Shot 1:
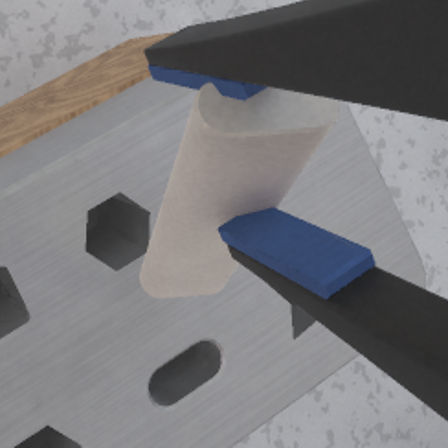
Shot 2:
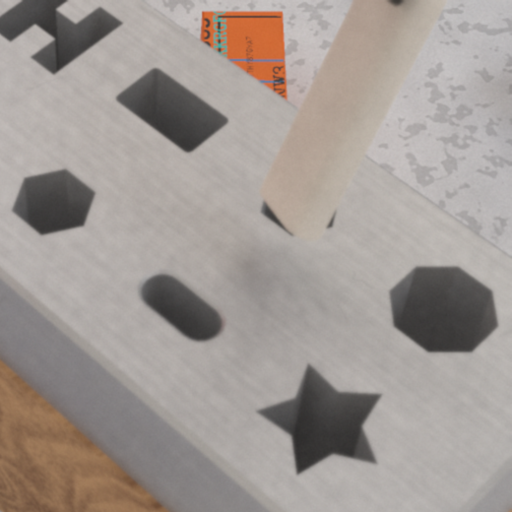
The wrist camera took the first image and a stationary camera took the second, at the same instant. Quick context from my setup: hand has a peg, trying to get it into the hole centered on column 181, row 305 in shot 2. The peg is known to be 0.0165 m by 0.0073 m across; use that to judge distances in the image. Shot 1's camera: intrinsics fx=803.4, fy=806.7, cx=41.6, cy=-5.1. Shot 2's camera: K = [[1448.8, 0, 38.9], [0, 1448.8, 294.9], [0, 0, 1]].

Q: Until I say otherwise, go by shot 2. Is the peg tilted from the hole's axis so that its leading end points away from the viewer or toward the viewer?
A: toward
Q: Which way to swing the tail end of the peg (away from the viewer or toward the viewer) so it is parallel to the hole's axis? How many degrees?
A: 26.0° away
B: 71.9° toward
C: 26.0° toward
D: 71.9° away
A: C
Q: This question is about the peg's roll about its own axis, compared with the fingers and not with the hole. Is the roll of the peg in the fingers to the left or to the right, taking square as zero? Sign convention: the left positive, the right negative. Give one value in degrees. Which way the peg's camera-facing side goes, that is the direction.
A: 25.9
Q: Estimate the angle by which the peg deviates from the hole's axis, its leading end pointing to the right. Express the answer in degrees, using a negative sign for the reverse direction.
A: -17.9
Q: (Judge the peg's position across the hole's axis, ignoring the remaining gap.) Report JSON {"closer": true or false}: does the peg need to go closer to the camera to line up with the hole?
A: {"closer": true}
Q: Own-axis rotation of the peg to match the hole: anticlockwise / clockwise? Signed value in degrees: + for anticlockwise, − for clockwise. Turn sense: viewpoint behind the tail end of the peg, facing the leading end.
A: 26.2
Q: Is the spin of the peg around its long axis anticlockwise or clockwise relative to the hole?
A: clockwise
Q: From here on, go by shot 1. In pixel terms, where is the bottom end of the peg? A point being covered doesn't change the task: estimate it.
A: [182, 277]
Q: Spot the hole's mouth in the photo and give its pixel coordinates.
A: [187, 374]
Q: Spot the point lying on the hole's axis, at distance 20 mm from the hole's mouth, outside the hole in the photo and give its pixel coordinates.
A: [235, 413]
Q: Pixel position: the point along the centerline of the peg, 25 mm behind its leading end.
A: [202, 236]
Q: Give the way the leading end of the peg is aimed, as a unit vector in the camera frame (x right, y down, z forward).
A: [0.02, 0.55, 0.83]
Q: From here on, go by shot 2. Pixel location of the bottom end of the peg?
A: [289, 214]
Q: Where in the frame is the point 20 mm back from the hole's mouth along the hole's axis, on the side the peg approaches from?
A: [185, 239]
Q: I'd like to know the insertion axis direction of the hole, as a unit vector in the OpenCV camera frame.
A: [0.05, 0.56, 0.83]
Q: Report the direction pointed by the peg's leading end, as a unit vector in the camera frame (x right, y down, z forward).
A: [-0.33, 0.79, 0.52]
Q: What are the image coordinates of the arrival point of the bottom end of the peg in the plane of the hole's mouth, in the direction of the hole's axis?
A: [283, 250]
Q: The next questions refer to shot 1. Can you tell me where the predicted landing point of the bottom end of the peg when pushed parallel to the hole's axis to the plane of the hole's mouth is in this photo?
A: [160, 264]
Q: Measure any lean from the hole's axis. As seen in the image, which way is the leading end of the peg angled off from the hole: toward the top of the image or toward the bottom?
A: bottom
